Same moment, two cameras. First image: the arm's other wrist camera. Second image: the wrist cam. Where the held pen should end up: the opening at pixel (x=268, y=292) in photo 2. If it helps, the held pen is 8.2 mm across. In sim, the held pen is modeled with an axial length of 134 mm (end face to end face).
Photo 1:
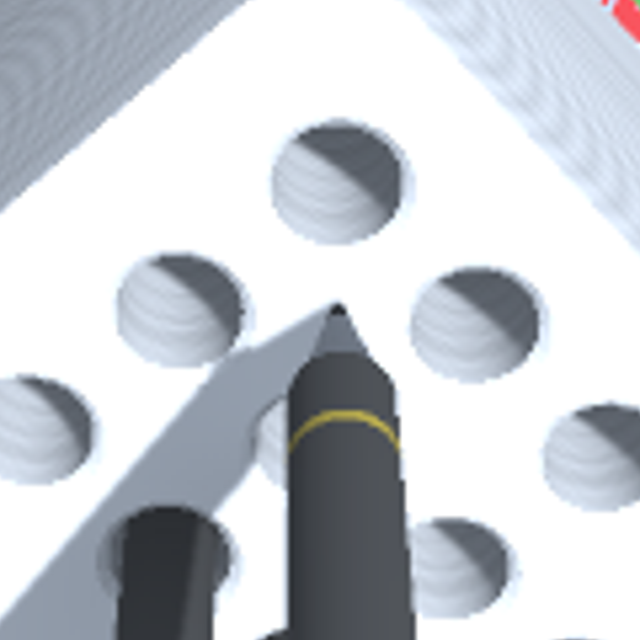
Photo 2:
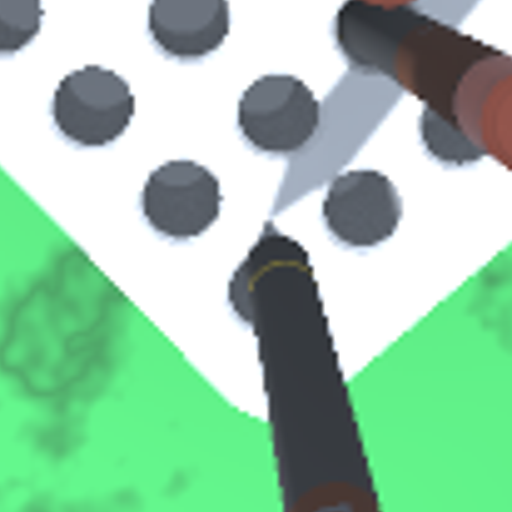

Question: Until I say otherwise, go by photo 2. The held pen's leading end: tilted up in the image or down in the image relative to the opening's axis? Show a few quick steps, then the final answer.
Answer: Leading end at (267, 224)
50 mm back along its center line: (299, 363)
If it were straight, that would be at (299, 317)
The difference has a component of 46.5 px down in the image
At about 9.4 px/mm, that's 46.5 / 9.4 = 4.9 mm
Its back end leans asin(4.9 / 50) = 6° that way, so its leading end points up in the image
Final answer: up

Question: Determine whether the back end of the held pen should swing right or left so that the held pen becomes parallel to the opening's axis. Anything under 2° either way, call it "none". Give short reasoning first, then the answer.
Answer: Leading end at (267, 224)
50 mm back along its center line: (299, 363)
If it were straight, that would be at (299, 317)
The difference has a component of 1.3 px right
At about 9.68 px/mm, that's 1.3 / 9.68 = 0.1 mm
Its back end leans asin(0.1 / 50) = 0° that way
Final answer: none

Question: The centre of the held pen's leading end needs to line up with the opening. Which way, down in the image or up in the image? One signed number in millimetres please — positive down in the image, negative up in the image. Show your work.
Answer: Leading end at (267, 224), opening at (268, 292)
Gap along the axis ≈ 1.1 mm
Pushed straight in, it lands at (267, 222)
Its miss has a component of 69.8 px up in the image
Scale that way ≈ 7.37 px/mm
Offset = 69.8 / 7.37 = 9.5 mm
Final answer: 9.5
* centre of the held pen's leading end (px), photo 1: (338, 305)
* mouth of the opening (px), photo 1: (336, 191)
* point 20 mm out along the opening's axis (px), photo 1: (340, 315)
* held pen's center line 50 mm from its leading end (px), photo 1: (350, 615)
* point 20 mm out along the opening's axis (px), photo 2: (279, 330)
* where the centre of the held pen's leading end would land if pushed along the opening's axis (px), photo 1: (337, 299)
